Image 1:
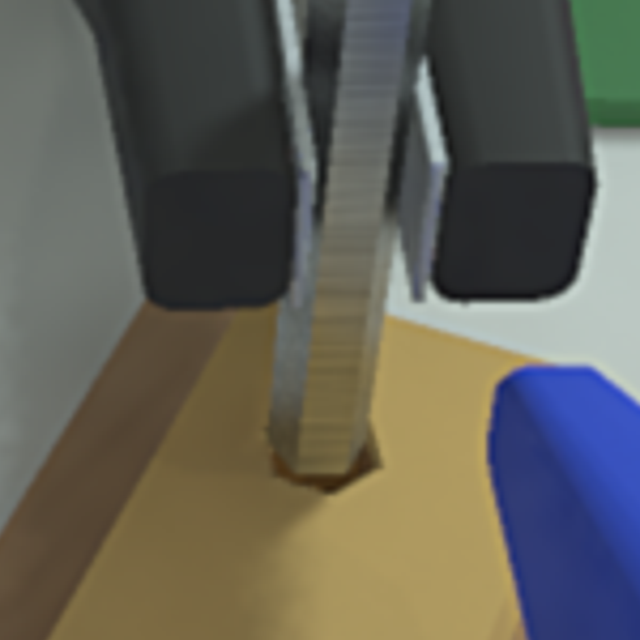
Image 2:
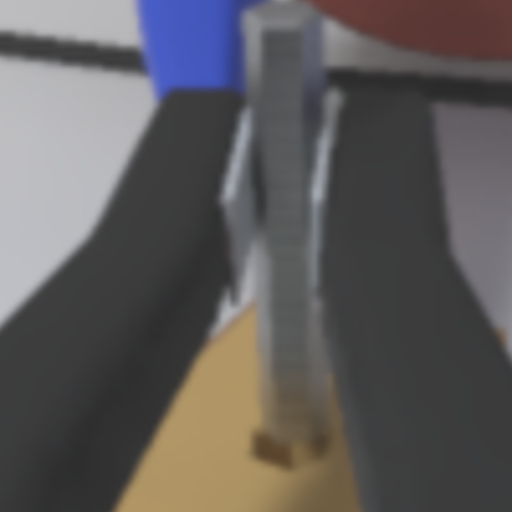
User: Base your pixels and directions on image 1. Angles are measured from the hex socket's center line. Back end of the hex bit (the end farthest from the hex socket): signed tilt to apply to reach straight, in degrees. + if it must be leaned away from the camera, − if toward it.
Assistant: 2.3°
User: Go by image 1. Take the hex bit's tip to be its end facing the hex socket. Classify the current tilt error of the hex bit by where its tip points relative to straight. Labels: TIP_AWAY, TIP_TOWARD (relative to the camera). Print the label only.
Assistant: TIP_AWAY
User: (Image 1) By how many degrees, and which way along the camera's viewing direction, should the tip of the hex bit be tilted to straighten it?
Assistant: 2.3° toward the camera
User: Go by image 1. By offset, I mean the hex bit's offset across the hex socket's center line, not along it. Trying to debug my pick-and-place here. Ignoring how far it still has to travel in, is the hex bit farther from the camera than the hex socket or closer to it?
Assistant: Closer
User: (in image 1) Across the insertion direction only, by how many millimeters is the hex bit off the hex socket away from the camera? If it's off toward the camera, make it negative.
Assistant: -0.7 mm
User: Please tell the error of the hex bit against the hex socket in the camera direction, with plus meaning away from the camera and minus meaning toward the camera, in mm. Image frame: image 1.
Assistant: -0.7 mm
